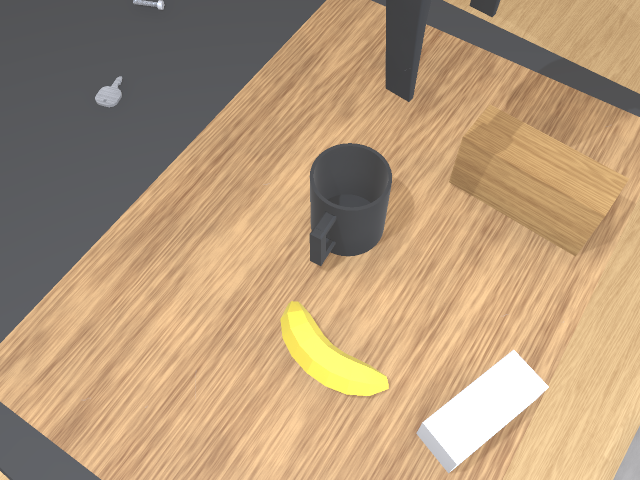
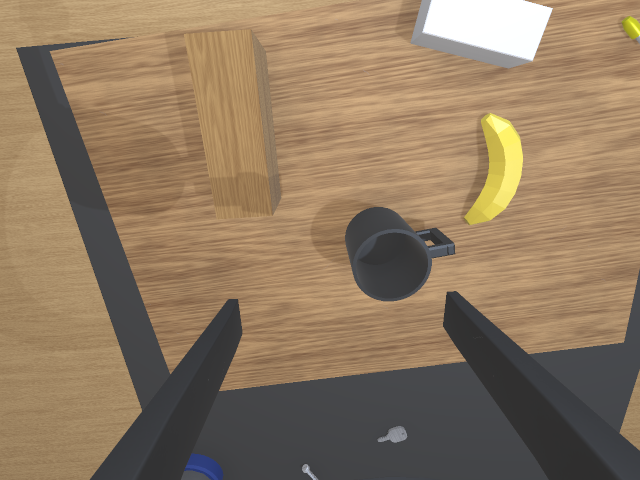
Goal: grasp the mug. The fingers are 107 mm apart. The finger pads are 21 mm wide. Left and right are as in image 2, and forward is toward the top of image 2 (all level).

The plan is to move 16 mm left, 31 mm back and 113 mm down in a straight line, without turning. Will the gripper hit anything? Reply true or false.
false
